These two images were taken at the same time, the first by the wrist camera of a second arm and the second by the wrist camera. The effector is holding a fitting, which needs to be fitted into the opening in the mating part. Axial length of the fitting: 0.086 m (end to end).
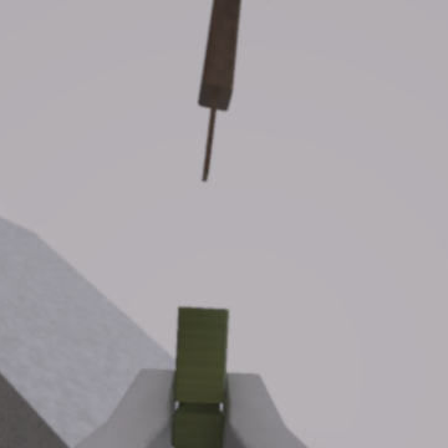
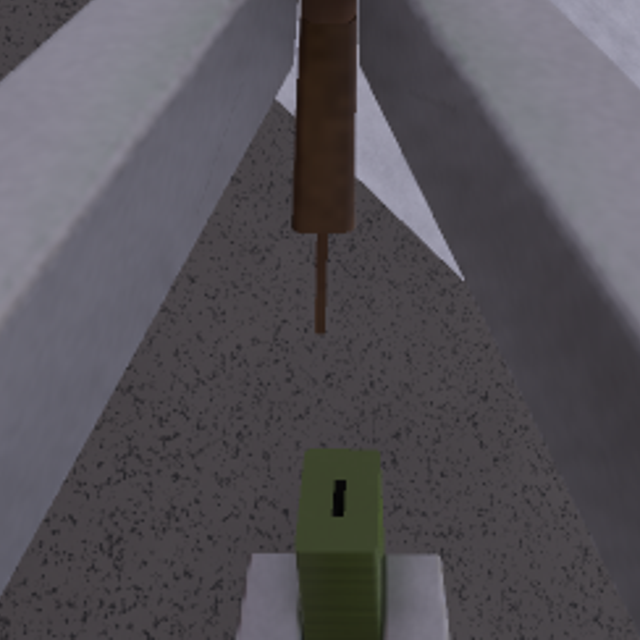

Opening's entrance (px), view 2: x=339, y=498
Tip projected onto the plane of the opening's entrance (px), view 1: x=198, y=313
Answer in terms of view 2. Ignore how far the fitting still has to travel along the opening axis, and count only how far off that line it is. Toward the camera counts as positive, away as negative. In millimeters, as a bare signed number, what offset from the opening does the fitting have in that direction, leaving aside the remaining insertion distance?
-2
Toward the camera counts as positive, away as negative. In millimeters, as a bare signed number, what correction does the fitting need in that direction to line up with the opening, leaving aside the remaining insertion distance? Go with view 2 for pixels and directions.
2
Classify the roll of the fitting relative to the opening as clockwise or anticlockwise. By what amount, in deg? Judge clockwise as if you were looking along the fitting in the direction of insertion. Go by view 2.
Anticlockwise, 5°
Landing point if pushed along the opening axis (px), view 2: x=332, y=484
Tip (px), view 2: x=320, y=319
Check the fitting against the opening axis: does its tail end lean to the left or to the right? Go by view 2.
Right
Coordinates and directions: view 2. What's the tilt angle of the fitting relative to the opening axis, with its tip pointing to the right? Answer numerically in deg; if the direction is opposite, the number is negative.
-4
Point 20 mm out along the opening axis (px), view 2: x=329, y=358
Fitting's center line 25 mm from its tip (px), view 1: x=222, y=36
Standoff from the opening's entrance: 23 mm
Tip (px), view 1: x=205, y=177
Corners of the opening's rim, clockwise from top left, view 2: x=334, y=479, x=346, y=479, x=343, y=517, x=331, y=517
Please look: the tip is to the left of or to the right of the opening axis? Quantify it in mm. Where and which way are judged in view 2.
Left, 1 mm
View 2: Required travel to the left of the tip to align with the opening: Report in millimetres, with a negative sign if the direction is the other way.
-1
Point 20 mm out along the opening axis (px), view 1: x=208, y=195
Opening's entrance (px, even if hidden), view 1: x=203, y=312
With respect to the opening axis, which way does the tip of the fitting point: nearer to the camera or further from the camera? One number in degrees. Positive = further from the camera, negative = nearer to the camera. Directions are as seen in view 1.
0
